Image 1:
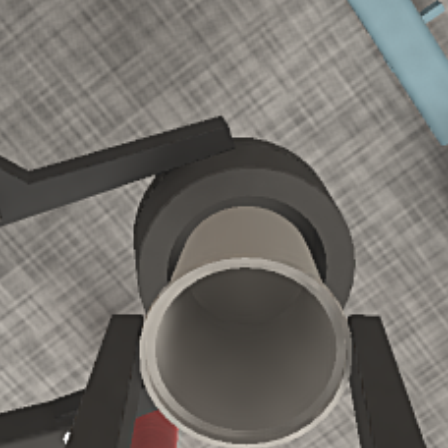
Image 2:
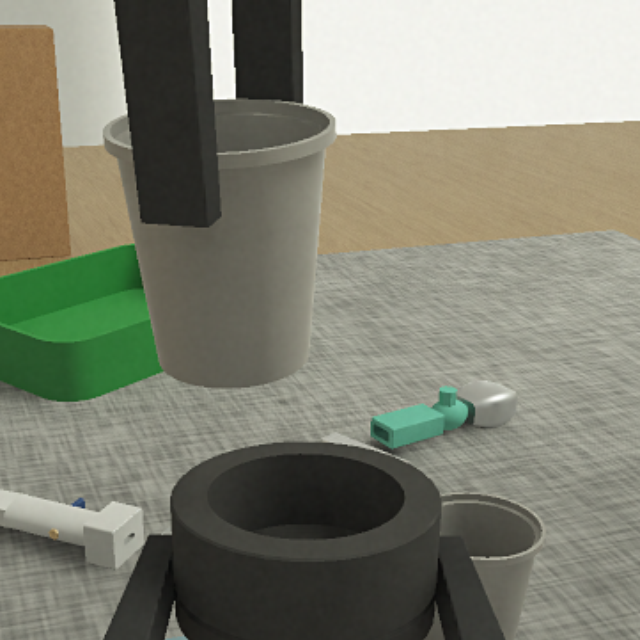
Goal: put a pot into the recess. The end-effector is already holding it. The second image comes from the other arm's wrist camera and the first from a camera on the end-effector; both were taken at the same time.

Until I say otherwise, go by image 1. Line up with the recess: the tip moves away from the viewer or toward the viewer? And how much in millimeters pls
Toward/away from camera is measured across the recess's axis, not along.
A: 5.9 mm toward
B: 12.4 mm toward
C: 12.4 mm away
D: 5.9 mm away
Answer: C
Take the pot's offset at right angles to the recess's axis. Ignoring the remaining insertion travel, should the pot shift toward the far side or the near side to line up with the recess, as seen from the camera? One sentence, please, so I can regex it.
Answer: It should shift toward the far side.
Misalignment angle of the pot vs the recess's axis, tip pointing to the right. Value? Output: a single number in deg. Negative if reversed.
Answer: 6.9
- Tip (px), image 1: [246, 267]
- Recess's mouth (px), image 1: [247, 272]
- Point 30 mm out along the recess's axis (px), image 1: [266, 330]
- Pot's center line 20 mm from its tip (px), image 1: [245, 310]
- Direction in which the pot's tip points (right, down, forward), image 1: [0.00, -0.36, 0.93]
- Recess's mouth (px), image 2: [305, 493]
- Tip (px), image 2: [234, 354]
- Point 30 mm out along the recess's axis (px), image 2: [307, 331]
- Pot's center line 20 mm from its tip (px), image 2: [227, 240]
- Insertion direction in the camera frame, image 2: [-0.01, 0.92, 0.39]
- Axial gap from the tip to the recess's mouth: 25.9 mm
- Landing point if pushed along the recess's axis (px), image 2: [236, 492]
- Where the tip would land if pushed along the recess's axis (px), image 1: [231, 222]
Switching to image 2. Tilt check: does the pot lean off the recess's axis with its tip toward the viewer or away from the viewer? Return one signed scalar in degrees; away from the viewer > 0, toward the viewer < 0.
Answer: 6.9
